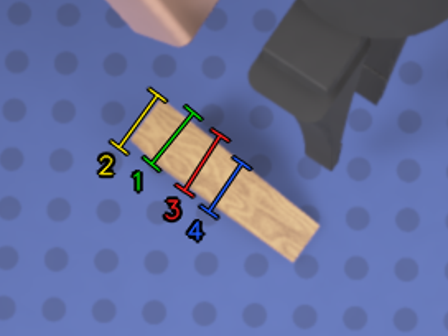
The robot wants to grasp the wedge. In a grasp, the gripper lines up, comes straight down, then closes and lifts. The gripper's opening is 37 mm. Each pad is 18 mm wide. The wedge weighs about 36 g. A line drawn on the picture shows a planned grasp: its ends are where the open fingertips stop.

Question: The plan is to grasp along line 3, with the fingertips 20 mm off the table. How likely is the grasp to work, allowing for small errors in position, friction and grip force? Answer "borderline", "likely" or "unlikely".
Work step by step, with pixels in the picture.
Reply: Open fingertips: (184, 190) and (220, 135)
Way in: clear.
The fingers overlap it by 13 mm from their tips.
Width at the pads: 27 mm
Once gripped, the pads press on it head-on.
Weight: about 36 g
Center of mass: (212, 174), 7 mm horizontally from the middle of where it's gripped
The pads can hold that.
Answer: likely
